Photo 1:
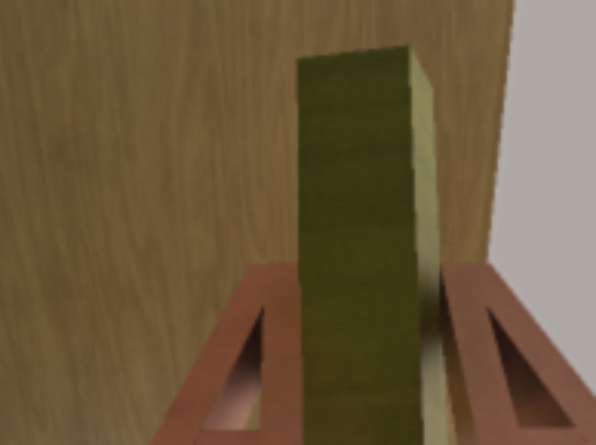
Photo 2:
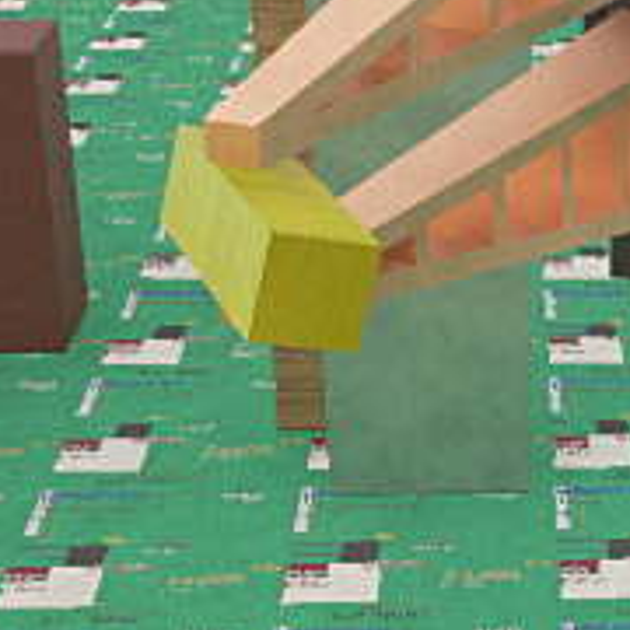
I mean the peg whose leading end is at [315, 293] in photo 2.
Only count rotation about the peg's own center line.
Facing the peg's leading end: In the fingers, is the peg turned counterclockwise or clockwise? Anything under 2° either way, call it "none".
clockwise
